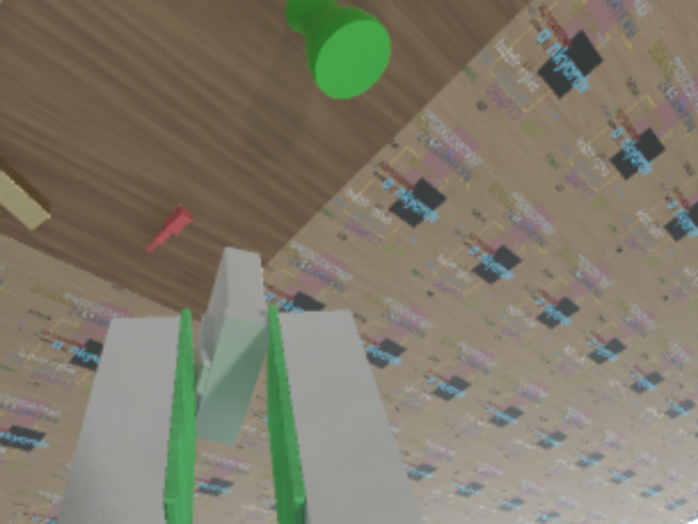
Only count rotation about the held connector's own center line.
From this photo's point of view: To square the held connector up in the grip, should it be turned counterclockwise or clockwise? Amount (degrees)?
16° counterclockwise
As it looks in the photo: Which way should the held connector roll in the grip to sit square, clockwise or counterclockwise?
counterclockwise
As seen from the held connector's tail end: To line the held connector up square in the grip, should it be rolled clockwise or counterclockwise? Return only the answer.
counterclockwise
